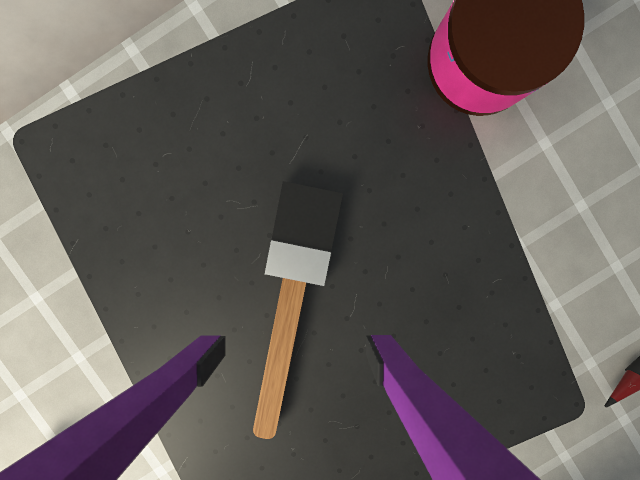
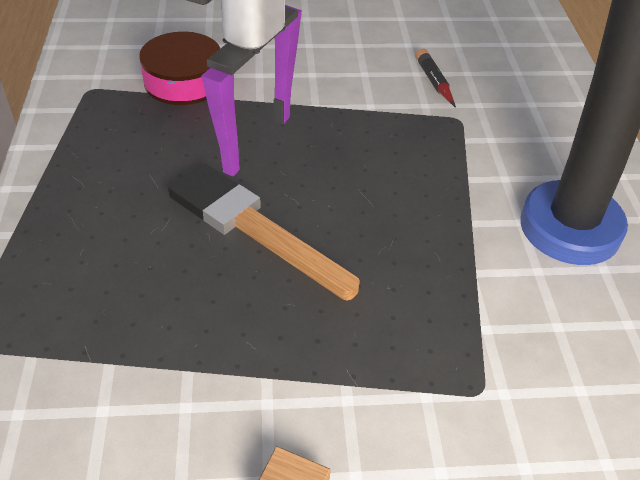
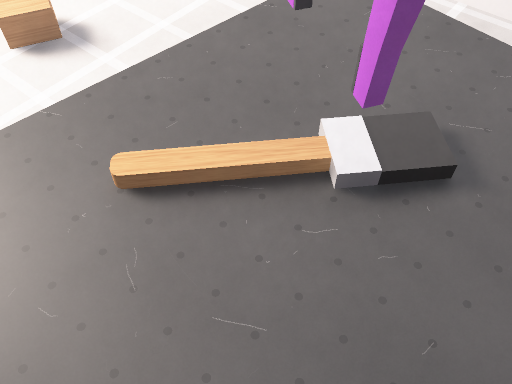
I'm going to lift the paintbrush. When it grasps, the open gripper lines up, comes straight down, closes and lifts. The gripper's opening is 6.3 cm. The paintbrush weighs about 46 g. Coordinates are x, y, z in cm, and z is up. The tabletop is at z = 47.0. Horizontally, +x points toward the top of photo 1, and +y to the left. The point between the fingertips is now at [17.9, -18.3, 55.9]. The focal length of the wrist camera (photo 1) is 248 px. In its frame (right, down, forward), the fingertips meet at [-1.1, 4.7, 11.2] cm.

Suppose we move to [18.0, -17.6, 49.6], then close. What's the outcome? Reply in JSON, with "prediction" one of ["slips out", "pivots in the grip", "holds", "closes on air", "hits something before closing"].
{"prediction": "closes on air"}

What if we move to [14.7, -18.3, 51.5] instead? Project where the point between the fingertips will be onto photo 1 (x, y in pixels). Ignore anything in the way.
[302, 362]

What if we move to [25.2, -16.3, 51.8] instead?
[267, 194]

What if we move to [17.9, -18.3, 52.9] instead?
[300, 319]

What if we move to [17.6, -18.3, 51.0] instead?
[302, 313]

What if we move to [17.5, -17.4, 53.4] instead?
[283, 330]

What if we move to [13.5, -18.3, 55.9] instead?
[296, 438]

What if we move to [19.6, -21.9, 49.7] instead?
[356, 279]

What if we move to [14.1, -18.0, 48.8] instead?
[300, 350]
